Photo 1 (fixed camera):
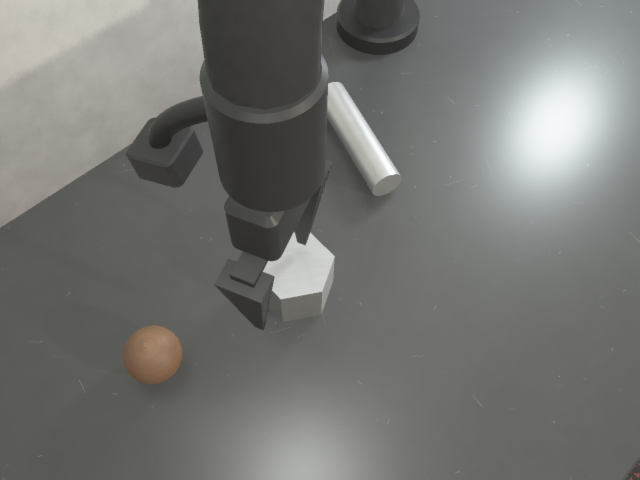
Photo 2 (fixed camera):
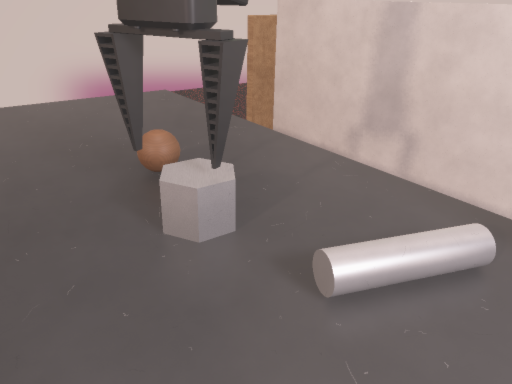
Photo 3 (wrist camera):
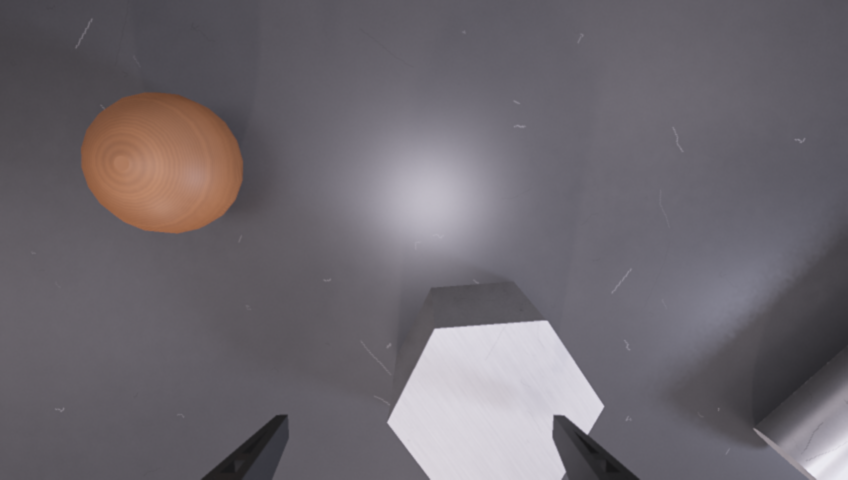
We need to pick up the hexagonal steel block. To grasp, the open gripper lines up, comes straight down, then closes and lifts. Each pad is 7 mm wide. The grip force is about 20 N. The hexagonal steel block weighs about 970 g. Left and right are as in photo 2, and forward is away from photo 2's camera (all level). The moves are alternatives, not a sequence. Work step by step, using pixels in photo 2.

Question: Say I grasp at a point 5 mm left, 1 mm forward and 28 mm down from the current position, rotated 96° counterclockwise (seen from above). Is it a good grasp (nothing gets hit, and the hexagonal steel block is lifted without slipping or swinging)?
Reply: Open fingertips: [144, 207] and [194, 174]
Their height above the table: 24 mm
Way in: clear.
The fingers overlap it by 21 mm from their tips.
They meet a corner or a slope.
That's too steep for friction to hold.
Answer: No

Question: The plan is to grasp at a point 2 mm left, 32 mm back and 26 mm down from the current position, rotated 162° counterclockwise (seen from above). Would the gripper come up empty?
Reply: Open fingertips: [141, 189] and [196, 222]
Their height above the table: 26 mm
Way in: clear.
The fingers overlap it by 19 mm from their tips.
They meet a corner or a slope.
That's too steep for friction to hold.
Answer: Yes

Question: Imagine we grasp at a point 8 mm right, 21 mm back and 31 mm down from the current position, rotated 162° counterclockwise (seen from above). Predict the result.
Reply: Open fingertips: [158, 189] and [212, 221]
Their height above the table: 21 mm
Way in: clear.
The fingers overlap it by 24 mm from their tips.
Width at the pads: 57 mm
Once gripped, the pads press on it head-on.
Weight: about 970 g
Center of mass: [199, 197], 15 mm horizontally from the middle of where it's gripped
The pads can hold that.
Answer: It's held firmly, and lifts cleanly.

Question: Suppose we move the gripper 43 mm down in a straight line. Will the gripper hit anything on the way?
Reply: Path of the gripper's tip: [175, 158] to [178, 206]
Height above the table: 52 mm to 8 mm
After 7 mm, a finger hits the hexagonal steel block at [215, 178].
Answer: Yes.

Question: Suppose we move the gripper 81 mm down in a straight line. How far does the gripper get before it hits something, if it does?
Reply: Path of the gripper's tip: [175, 158] to [180, 245]
Height above the table: 52 mm to -30 mm
After 7 mm, a finger hits the hexagonal steel block at [215, 177].
Answer: About 7 mm

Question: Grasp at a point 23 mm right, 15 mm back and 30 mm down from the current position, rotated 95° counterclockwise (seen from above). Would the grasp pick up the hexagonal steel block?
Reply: Open fingertips: [177, 220] and [224, 183]
Their height above the table: 22 mm
Way in: clear.
The fingers overlap it by 23 mm from their tips.
Width at the pads: 56 mm
Once gripped, the pads press on it head-on.
Weight: about 970 g
Center of mass: [199, 197], 5 mm horizontally from the middle of where it's gripped
The pads can hold that.
Answer: Yes
